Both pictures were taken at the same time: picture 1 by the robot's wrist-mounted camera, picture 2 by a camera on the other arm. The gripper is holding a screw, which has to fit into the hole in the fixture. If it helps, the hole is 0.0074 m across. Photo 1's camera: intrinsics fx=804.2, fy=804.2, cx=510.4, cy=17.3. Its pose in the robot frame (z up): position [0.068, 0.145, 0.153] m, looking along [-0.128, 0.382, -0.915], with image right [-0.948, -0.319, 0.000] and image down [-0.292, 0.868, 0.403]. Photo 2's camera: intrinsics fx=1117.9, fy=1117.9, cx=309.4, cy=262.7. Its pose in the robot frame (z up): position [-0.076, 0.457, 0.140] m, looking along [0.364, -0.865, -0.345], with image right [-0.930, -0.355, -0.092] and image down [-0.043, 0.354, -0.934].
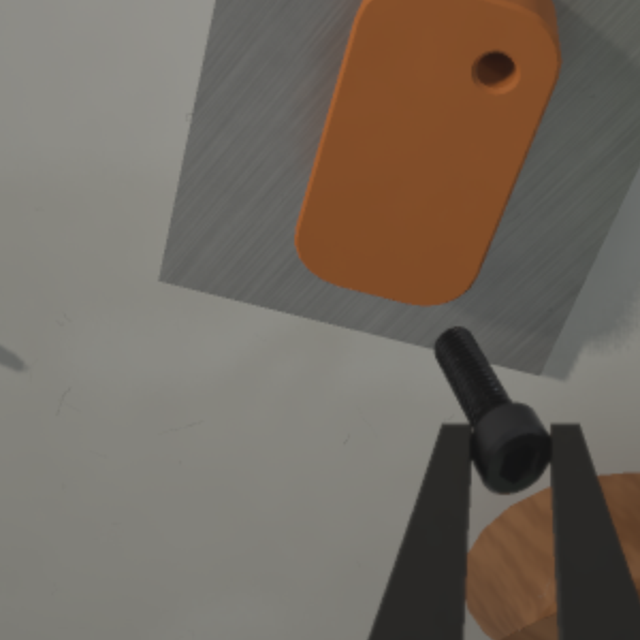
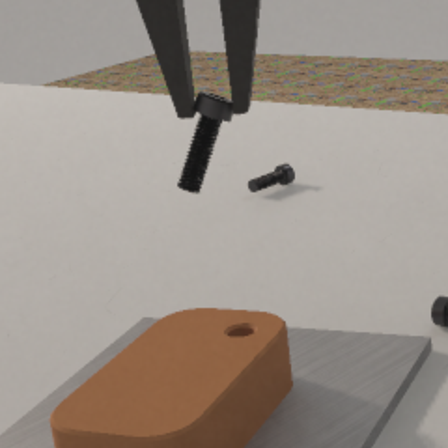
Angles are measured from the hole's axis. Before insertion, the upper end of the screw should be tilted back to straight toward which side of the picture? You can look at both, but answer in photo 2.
Left

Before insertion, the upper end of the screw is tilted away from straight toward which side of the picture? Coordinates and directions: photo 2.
Right

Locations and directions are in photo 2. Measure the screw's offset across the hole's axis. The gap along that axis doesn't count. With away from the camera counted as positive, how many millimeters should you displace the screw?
18 mm

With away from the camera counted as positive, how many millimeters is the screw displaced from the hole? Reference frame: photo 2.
-18 mm

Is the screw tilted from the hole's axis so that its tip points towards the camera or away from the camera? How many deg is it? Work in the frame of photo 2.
Towards, 4.2°

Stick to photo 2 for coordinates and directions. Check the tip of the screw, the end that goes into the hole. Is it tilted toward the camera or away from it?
Toward the camera
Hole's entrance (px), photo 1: (495, 72)
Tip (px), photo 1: (452, 344)
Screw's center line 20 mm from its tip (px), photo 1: (508, 444)
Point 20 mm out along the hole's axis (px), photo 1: (493, 130)
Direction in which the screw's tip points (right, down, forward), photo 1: [-0.40, -0.24, 0.88]
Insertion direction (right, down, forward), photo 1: [0.00, -0.40, 0.92]
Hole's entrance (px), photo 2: (240, 330)
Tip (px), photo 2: (188, 189)
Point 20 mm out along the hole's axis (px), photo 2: (232, 260)
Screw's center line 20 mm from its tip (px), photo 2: (213, 109)
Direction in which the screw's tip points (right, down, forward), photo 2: [-0.32, 0.92, 0.22]
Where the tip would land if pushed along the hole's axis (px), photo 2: (211, 362)
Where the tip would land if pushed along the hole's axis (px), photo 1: (468, 161)
